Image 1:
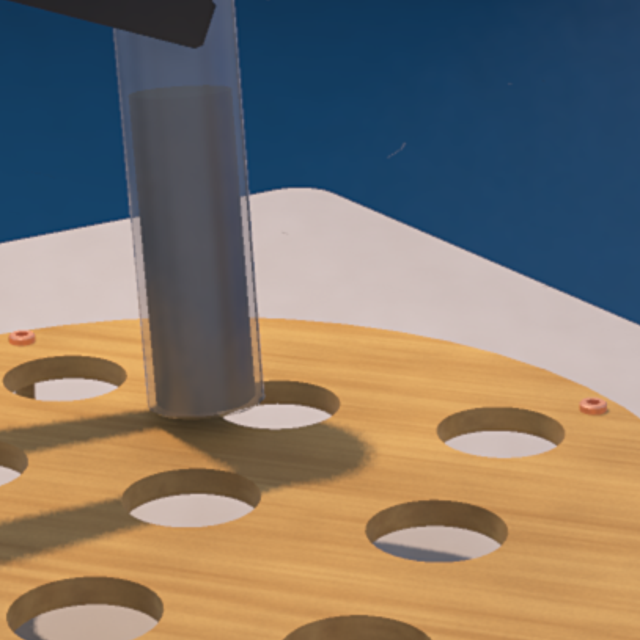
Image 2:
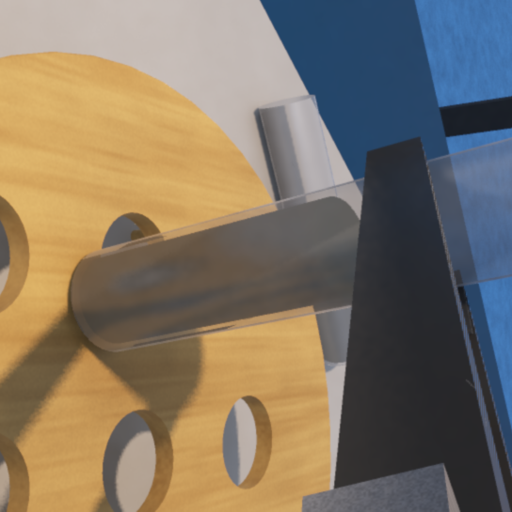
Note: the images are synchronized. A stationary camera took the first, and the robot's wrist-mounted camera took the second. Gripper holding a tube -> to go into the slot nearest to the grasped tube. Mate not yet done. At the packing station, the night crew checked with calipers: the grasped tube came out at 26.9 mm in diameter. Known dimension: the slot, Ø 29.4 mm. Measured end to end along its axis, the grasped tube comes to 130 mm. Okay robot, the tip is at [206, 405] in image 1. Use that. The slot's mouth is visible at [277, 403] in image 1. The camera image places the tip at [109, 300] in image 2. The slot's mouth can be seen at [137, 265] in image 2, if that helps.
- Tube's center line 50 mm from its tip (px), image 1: [188, 190]
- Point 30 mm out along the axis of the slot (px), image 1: [275, 282]
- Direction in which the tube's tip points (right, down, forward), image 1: [0.05, 0.97, 0.25]
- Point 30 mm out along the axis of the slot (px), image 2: [229, 257]
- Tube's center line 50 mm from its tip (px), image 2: [262, 265]
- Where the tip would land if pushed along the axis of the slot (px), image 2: [103, 301]
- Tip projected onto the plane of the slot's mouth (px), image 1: [206, 412]
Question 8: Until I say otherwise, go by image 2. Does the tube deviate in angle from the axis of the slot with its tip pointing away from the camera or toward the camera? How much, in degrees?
Away, 5 deg
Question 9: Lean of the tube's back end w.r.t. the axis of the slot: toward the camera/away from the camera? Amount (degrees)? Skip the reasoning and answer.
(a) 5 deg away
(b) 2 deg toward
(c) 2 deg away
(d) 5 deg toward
d
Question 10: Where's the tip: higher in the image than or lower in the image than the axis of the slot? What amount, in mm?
Lower, 9 mm
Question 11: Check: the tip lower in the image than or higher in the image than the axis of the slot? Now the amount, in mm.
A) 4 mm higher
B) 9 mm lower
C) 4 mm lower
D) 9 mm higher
B
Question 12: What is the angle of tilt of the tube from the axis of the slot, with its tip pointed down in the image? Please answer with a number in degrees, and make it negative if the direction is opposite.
7
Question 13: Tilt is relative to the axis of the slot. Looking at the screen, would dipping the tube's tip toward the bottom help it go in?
No
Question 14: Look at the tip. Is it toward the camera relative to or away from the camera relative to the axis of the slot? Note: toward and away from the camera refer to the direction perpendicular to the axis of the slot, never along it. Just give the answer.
Toward
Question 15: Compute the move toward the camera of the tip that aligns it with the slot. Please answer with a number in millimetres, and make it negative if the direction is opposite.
-14
